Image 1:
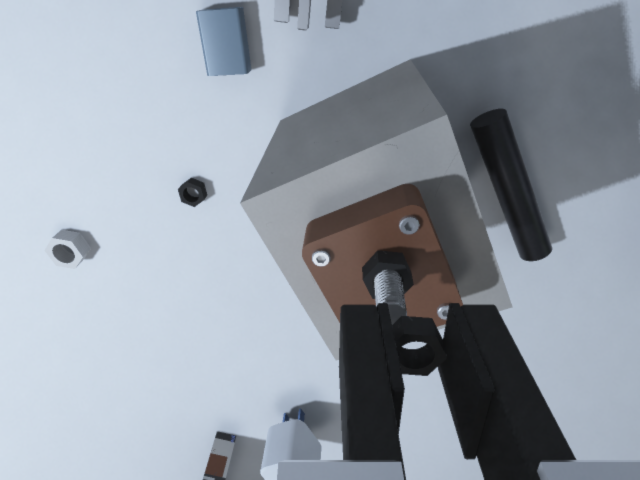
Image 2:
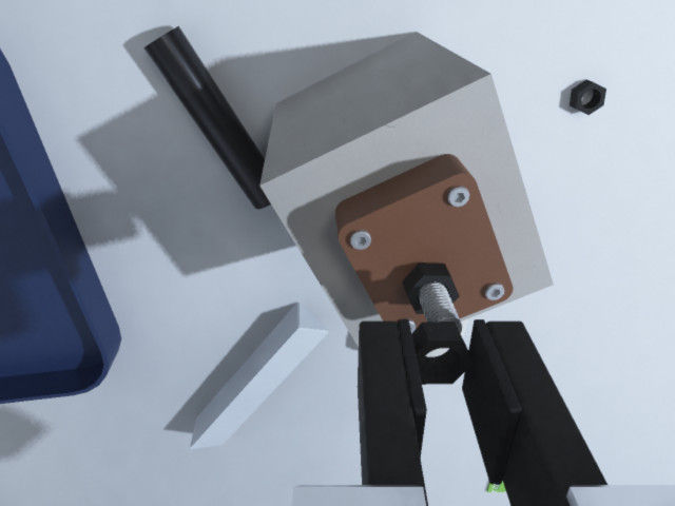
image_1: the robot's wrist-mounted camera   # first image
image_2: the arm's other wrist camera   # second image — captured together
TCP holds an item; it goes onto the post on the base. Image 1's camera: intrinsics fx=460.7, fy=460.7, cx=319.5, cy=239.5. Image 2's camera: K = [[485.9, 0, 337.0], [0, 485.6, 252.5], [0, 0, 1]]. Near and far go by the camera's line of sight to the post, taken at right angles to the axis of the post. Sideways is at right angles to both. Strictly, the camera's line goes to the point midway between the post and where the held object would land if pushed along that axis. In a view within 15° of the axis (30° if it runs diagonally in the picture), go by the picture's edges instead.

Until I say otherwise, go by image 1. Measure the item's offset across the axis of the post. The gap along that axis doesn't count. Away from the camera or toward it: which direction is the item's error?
Away from the camera.

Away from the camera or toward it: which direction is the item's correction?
Toward the camera.

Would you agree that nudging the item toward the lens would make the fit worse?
No

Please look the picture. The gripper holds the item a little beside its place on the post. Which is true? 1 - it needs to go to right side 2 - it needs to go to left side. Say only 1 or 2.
2
